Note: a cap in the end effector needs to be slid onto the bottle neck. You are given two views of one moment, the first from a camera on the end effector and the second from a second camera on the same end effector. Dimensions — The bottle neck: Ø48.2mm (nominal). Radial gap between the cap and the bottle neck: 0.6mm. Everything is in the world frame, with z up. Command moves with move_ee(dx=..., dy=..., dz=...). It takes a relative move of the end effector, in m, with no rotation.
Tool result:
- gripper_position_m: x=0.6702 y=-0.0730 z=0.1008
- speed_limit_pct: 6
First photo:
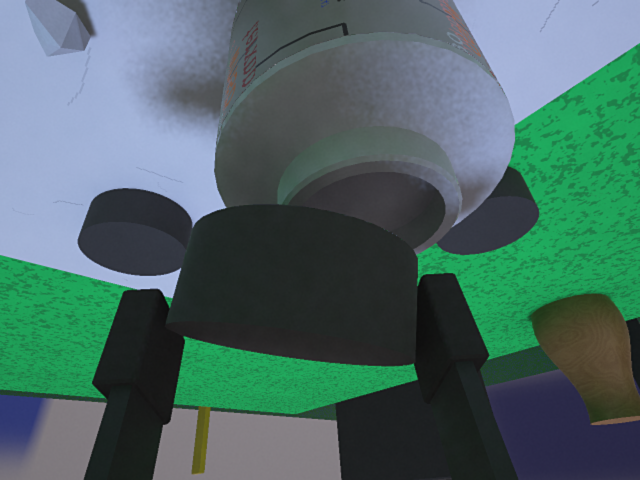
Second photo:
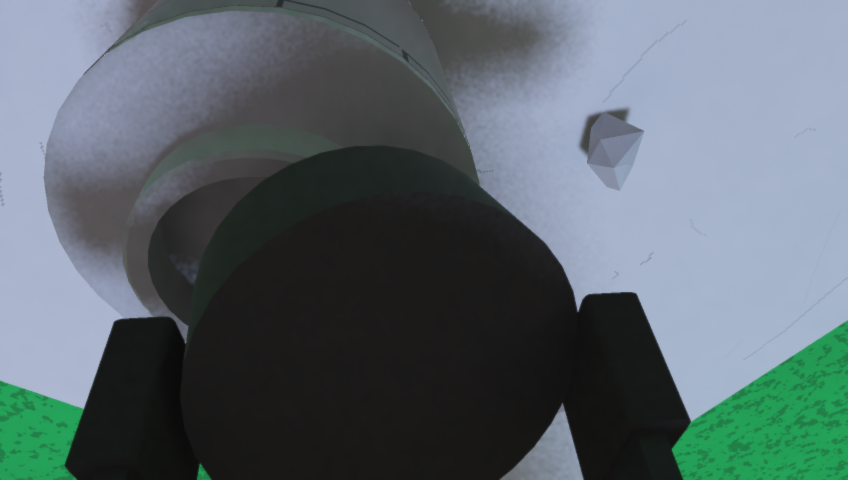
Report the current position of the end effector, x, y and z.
x=0.6702 y=-0.0730 z=0.1008
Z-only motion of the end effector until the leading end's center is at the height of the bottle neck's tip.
move_ee(dx=0.0000, dy=0.0000, dz=-0.0093)
